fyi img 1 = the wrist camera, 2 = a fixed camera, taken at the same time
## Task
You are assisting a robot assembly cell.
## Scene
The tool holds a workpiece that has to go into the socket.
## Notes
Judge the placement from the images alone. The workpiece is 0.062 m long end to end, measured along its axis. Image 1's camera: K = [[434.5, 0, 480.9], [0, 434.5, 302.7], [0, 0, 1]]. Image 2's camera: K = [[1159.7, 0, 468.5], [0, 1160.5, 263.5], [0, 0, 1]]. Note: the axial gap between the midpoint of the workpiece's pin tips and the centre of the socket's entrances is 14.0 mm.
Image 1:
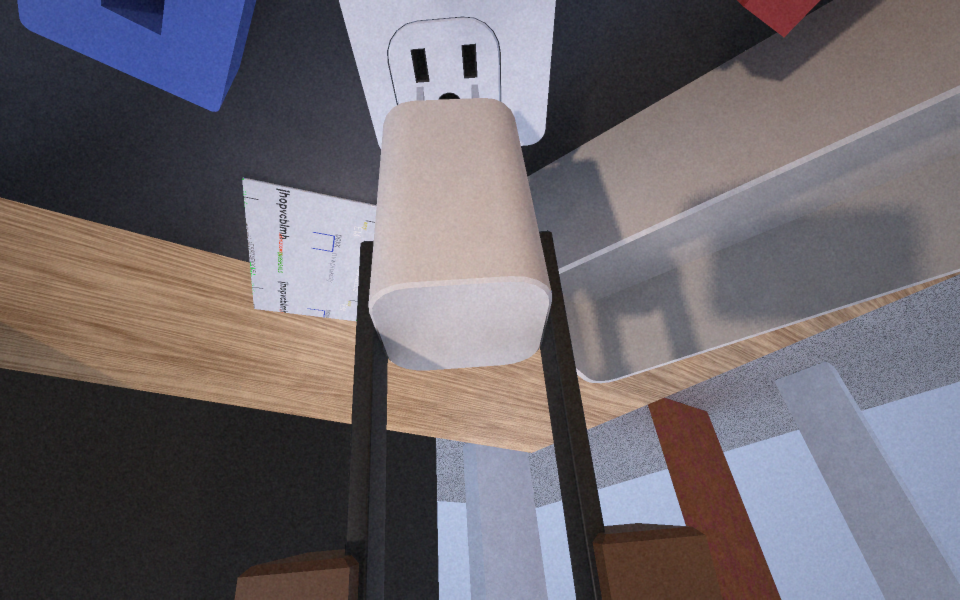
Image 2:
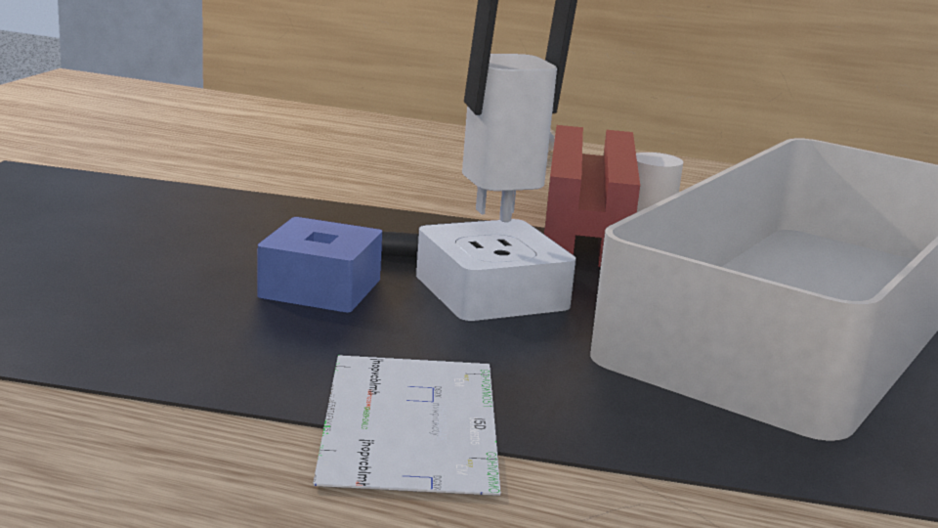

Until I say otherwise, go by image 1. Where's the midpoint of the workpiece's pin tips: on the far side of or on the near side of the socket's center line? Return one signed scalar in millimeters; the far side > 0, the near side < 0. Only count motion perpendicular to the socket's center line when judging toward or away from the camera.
1.1
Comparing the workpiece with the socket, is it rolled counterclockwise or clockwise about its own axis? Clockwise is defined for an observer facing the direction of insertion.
clockwise
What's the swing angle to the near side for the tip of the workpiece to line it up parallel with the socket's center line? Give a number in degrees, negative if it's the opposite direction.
-1
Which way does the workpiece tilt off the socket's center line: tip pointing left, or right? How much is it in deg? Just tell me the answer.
0°
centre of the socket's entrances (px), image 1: (447, 83)
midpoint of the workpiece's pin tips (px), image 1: (449, 117)
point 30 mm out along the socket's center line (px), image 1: (451, 153)
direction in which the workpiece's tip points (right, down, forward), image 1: [-0.08, -0.82, 0.56]
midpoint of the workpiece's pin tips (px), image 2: (499, 215)
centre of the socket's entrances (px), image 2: (495, 247)
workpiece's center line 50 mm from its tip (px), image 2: (510, 93)
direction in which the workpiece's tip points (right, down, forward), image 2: [-0.08, 0.93, 0.36]
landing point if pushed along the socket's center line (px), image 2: (496, 248)
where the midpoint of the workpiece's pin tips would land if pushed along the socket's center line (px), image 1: (447, 87)
